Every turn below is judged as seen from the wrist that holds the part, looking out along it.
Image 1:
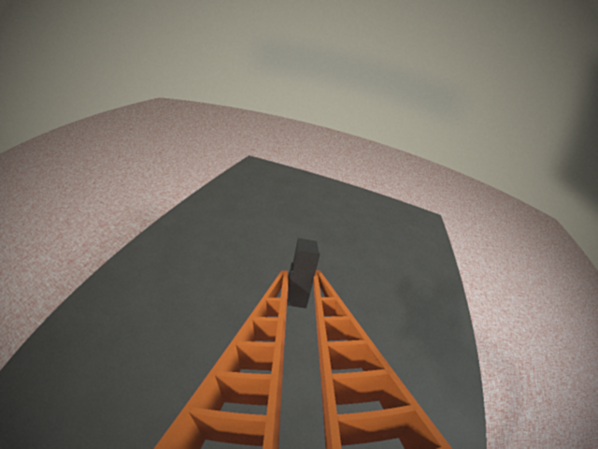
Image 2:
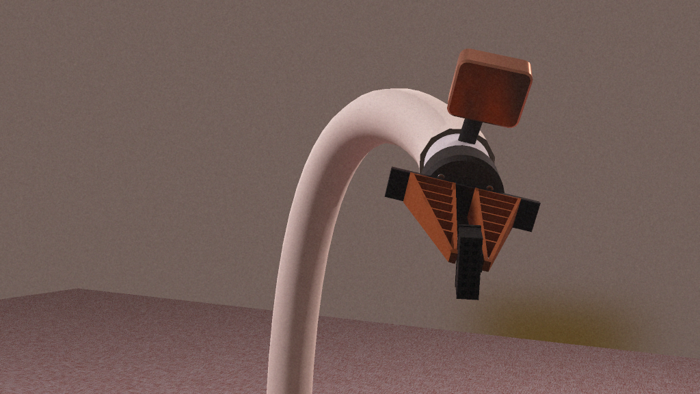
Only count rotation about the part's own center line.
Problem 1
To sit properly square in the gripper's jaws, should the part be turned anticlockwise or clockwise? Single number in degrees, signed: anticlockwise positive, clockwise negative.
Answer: +11
